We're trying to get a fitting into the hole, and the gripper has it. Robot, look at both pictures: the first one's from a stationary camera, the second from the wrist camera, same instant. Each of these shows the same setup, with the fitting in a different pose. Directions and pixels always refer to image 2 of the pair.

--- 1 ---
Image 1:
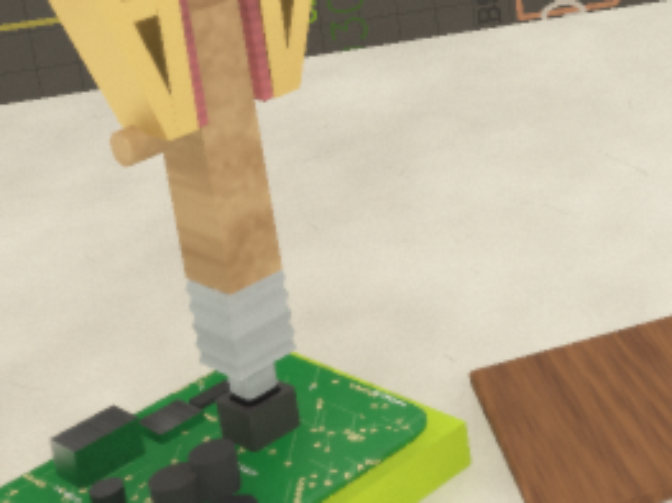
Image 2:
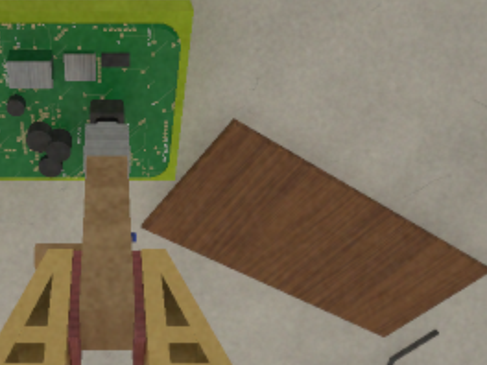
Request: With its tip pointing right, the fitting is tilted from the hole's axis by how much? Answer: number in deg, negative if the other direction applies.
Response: 0

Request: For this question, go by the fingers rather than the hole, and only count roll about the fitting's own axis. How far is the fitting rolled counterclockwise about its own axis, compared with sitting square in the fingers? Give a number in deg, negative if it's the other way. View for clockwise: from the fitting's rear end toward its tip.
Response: 0
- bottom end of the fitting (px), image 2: [106, 130]

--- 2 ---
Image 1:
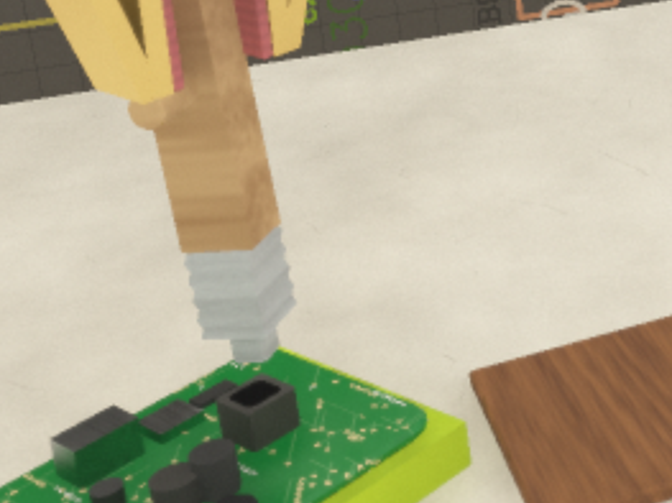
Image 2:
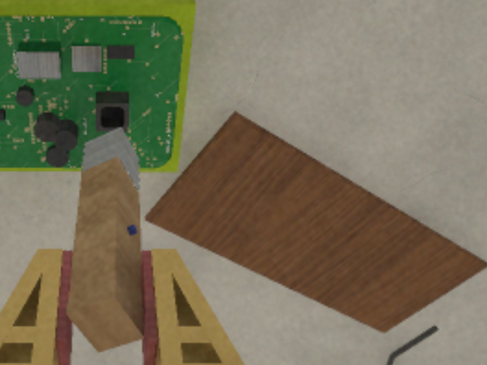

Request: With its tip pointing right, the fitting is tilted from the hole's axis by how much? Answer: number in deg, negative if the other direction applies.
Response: 1

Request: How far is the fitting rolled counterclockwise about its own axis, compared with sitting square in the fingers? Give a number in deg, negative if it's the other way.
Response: 28
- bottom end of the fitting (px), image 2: [112, 140]

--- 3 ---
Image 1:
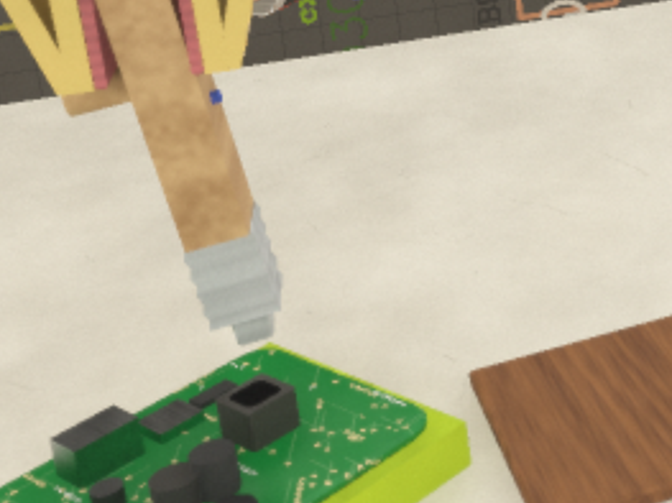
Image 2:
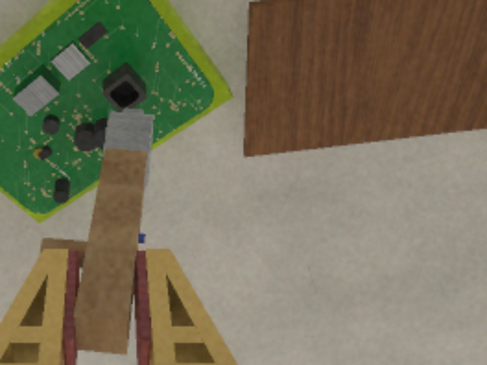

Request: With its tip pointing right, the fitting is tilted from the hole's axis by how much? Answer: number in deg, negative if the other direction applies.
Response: 7

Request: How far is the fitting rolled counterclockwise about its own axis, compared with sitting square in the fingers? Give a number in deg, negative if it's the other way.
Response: 0
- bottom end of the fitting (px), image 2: [133, 117]
